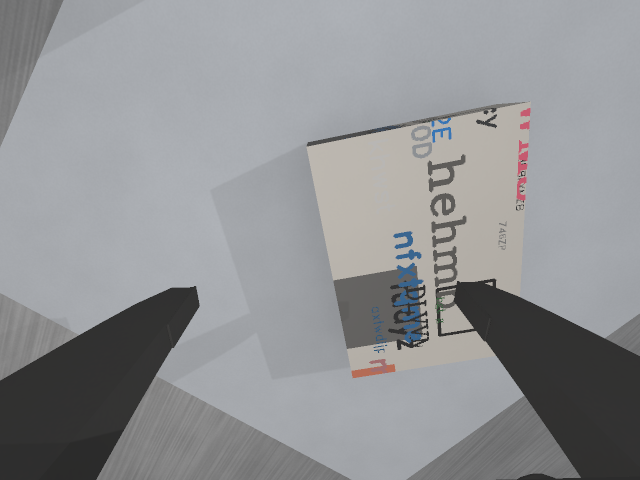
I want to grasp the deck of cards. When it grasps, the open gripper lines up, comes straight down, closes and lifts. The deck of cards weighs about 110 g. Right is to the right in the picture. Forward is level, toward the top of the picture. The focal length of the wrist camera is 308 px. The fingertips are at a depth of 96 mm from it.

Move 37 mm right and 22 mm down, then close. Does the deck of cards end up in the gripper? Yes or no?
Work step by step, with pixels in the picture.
Open fingertips: [317, 265] and [528, 261]
Their height above the table: 16 mm
Way in: clear.
The fingers overlap it by 3 mm from their tips.
Width at the pads: 71 mm
Once gripped, the pads press on it about 10° from head-on.
Weight: about 110 g
Center of mass: [418, 253], 1 mm horizontally from the middle of where it's gripped
The pads can hold that.
Answer: Yes

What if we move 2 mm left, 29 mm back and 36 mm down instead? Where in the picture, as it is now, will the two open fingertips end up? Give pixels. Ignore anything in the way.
[231, 308] and [407, 304]
